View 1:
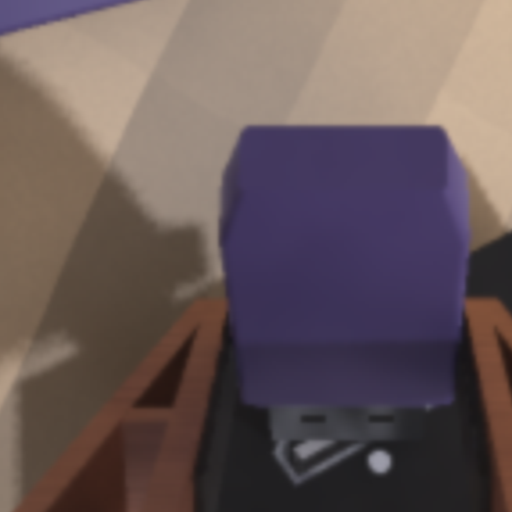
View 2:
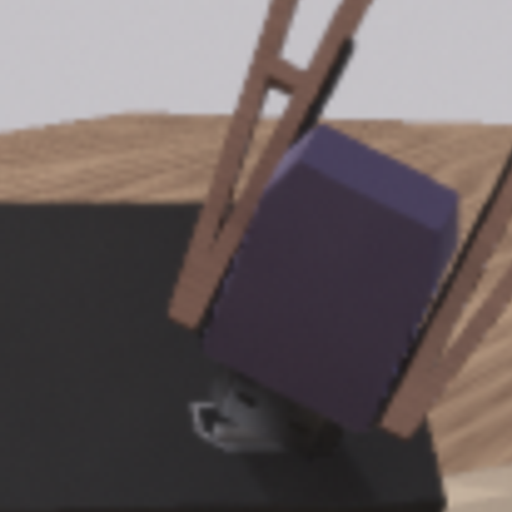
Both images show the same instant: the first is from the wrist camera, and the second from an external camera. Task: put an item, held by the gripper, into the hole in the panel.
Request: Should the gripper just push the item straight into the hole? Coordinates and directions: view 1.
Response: Not yet. Turn the item 33 degrees counterclockwise, as seen from its back end. Then slide it straight in.
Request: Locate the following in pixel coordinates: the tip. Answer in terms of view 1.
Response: (347, 419)
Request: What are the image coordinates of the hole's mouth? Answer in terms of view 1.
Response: (348, 421)
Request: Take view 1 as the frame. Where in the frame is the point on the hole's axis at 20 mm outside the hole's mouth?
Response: (355, 304)
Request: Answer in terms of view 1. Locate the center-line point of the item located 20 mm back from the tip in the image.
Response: (346, 306)
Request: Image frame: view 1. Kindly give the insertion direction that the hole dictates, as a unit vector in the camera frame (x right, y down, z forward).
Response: [-0.03, 0.55, 0.83]
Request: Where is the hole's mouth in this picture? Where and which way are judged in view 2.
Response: (269, 425)
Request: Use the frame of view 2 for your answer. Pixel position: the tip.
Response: (271, 423)
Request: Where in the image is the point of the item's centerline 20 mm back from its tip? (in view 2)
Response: (323, 304)
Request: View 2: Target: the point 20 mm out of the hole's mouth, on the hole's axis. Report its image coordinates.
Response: (313, 306)
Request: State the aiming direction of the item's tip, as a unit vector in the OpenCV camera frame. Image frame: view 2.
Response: [-0.26, 0.62, 0.74]
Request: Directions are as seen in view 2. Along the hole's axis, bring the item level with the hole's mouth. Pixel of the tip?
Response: (270, 425)
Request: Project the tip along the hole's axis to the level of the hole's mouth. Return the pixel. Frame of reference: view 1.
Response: (347, 421)
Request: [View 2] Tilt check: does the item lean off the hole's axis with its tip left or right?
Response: Left
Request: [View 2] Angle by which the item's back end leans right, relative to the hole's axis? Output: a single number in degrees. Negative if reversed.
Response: 2
